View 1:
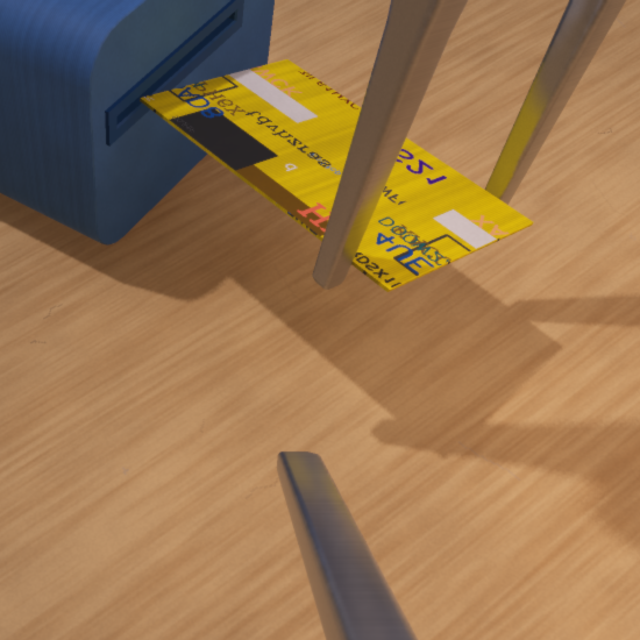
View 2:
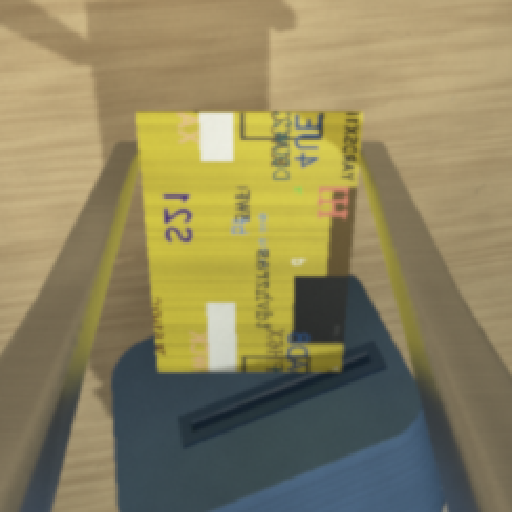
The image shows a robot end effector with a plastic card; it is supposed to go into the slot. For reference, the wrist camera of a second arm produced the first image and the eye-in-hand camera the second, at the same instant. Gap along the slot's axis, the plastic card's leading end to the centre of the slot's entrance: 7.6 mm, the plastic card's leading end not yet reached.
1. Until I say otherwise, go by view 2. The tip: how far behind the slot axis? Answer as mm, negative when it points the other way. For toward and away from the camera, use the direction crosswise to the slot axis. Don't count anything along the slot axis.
5.2

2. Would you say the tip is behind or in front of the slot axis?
behind

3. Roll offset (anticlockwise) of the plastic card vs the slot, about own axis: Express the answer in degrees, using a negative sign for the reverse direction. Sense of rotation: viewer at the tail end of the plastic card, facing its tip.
-12

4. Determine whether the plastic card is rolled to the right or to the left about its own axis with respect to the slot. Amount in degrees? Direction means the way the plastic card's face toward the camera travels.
left, 12°

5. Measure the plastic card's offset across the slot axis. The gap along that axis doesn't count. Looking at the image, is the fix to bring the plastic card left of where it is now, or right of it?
The fix is to bring it right.

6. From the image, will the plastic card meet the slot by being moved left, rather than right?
No

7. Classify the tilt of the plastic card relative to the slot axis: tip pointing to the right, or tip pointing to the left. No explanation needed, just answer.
left

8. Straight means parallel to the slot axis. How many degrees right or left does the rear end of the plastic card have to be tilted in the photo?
16° left.
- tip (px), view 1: (216, 78)
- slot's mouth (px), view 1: (180, 66)
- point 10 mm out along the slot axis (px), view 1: (211, 79)
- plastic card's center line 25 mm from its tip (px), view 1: (280, 124)
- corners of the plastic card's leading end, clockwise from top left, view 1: (144, 96), (283, 59), (282, 62), (143, 99)
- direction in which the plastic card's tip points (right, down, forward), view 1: [-0.60, -0.63, 0.49]
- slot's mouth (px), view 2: (281, 391)
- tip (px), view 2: (249, 371)
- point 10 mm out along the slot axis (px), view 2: (272, 369)
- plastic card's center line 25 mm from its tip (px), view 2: (249, 306)
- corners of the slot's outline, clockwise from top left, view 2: (191, 422), (366, 353), (370, 360), (192, 430)
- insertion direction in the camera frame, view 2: [0.28, 0.83, 0.49]
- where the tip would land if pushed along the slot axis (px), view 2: (256, 387)
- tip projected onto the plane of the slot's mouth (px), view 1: (193, 69)

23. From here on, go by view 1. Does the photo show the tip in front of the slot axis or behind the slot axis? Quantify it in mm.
behind, 8.1 mm

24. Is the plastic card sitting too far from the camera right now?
Yes

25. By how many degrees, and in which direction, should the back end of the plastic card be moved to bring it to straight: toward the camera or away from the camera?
13°, away from the camera

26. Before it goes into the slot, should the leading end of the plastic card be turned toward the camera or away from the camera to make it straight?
toward
